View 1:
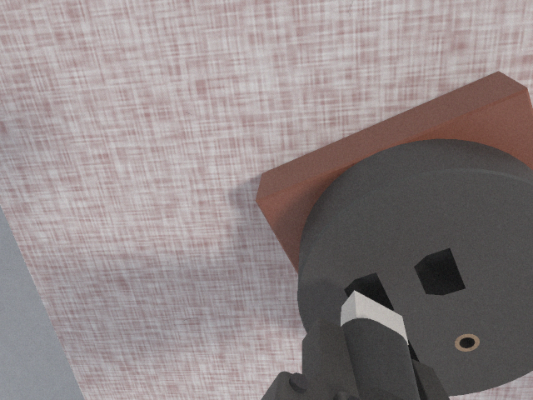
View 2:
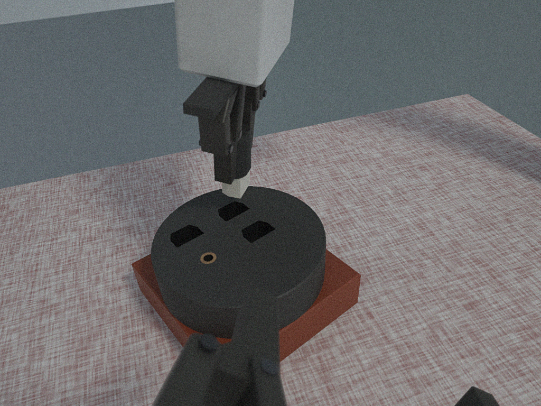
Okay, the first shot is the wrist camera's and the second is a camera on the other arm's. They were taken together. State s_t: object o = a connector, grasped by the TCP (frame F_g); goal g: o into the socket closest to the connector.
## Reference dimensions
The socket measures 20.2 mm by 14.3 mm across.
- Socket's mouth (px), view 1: [367, 297]
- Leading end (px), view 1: [367, 316]
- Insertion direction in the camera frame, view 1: [0.09, -0.47, 0.88]
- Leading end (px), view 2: [235, 189]
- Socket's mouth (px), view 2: [232, 210]
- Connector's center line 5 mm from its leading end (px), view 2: [235, 182]
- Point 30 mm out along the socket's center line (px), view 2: [227, 174]
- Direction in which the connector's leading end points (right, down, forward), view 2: [-0.03, 0.82, 0.58]
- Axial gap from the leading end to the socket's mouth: 15.6 mm
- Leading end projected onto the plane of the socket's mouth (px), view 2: [237, 207]
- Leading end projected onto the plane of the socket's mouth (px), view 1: [363, 288]
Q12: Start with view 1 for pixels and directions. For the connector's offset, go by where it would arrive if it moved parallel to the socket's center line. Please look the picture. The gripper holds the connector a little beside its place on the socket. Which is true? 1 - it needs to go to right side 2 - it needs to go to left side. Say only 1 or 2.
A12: 1
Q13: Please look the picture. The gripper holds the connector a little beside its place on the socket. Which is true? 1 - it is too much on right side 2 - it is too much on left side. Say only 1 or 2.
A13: 2
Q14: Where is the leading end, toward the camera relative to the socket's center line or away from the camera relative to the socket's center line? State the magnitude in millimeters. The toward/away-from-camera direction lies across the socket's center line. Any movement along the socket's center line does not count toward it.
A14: Toward, 4.7 mm
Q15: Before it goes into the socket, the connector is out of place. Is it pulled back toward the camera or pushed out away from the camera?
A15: Pulled back
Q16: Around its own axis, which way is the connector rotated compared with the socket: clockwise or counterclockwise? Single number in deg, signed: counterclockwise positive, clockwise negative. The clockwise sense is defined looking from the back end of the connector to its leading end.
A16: 35
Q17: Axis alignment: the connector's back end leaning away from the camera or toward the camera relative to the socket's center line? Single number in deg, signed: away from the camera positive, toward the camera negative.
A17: -5
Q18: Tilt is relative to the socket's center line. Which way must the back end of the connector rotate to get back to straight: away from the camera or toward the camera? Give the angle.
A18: Away from the camera, 5°
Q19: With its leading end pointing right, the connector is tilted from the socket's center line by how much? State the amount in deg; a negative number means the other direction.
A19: 1
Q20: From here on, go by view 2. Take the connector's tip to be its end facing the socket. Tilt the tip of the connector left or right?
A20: Right
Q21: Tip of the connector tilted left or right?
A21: Left
